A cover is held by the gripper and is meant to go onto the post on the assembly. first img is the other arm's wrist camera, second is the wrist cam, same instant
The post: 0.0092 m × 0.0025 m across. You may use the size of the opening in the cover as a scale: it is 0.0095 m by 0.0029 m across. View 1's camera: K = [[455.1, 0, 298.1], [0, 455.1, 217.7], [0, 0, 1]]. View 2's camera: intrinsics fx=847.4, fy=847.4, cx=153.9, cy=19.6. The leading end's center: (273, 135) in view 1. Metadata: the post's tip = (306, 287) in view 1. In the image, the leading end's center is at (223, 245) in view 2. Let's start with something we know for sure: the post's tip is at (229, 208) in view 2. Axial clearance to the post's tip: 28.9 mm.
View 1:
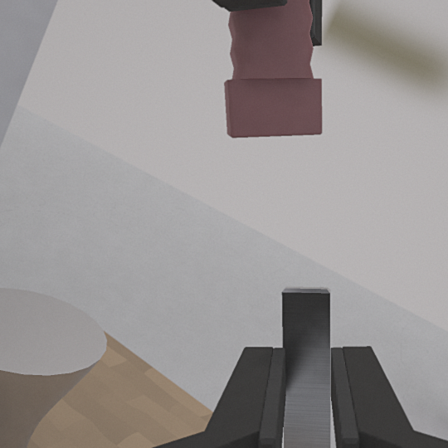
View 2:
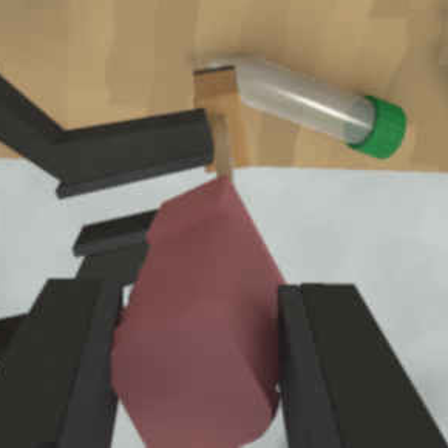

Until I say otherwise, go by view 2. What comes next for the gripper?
Tilt the cover's back end 7 deg right, pivoting on its leading end. Twist it 19 deg clockwise, as seen from its back end. Move the cover 0.12 cm right and 0.57 cm to the far side. Then guide it straight on.
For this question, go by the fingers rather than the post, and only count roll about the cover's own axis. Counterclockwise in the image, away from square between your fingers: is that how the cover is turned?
Yes
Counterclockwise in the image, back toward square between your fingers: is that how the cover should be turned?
No
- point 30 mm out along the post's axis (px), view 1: (305, 129)
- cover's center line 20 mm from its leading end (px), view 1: (269, 19)
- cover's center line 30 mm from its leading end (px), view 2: (190, 379)
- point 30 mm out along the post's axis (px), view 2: (237, 292)
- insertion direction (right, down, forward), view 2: [0.05, -0.13, 0.99]
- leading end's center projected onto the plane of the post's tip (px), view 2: (218, 173)
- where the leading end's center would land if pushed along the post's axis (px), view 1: (275, 288)
